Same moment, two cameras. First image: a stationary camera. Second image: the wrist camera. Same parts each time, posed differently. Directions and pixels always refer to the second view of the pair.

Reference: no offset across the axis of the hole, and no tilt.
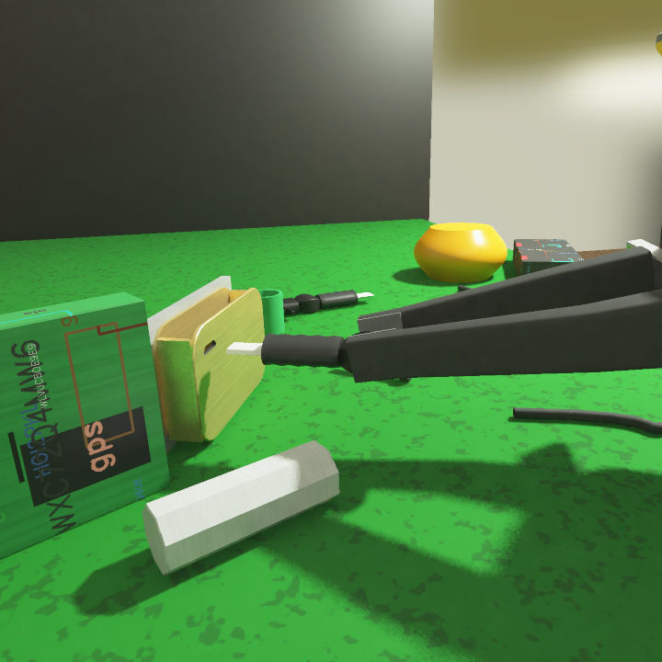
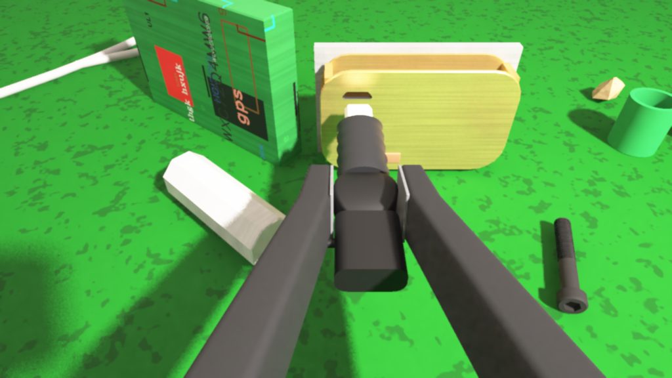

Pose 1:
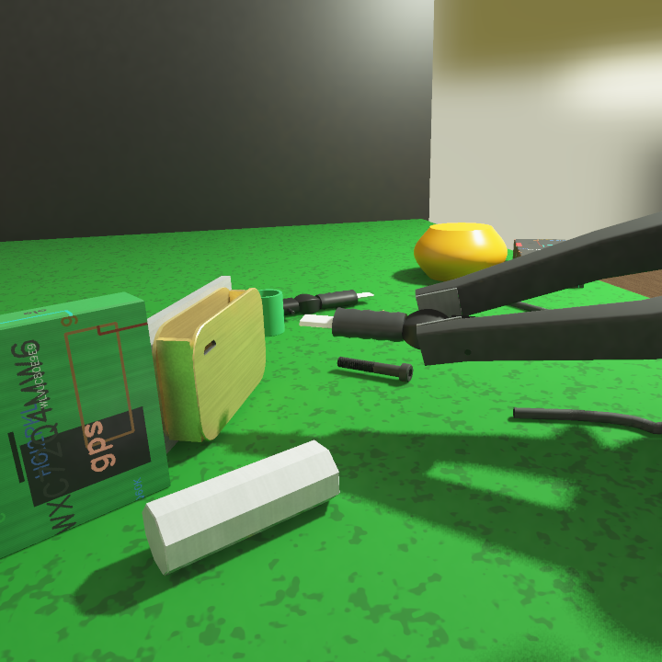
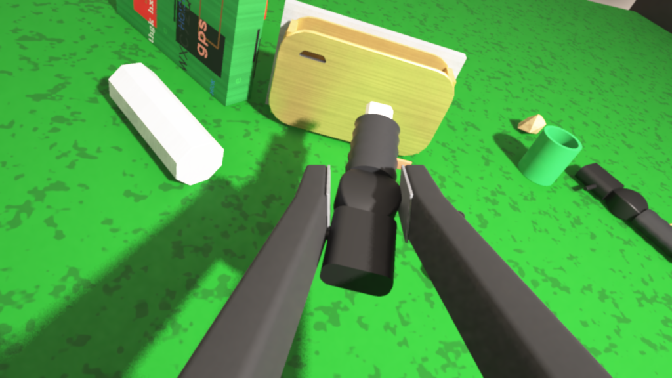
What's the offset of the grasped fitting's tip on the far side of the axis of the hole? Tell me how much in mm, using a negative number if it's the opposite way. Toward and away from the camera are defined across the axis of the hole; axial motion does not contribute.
2.4
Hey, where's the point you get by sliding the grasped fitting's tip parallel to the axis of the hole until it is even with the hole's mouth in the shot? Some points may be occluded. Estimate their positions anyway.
(379, 69)
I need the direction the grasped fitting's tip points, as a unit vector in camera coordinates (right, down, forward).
[0.15, -0.67, 0.73]

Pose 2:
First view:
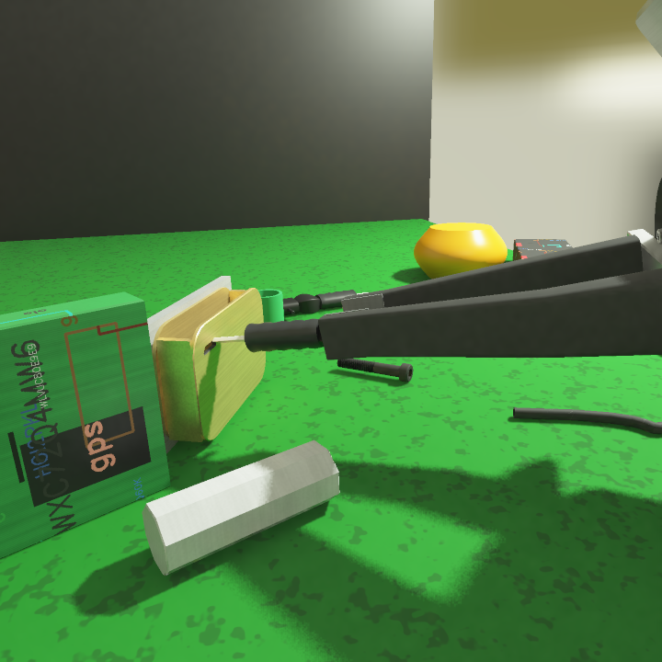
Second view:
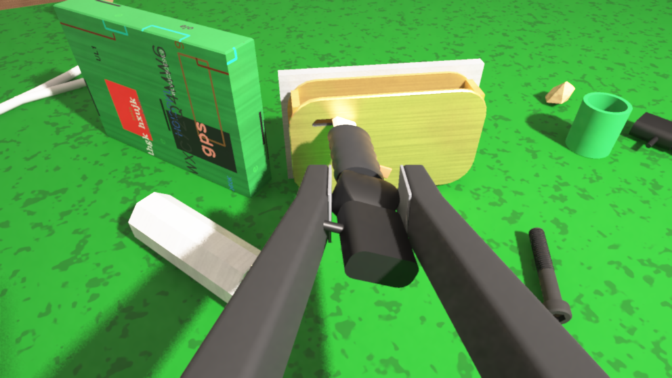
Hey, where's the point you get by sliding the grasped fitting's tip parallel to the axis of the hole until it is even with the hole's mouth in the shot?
(344, 120)
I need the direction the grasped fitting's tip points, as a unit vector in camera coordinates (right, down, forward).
[-0.09, -0.56, 0.82]
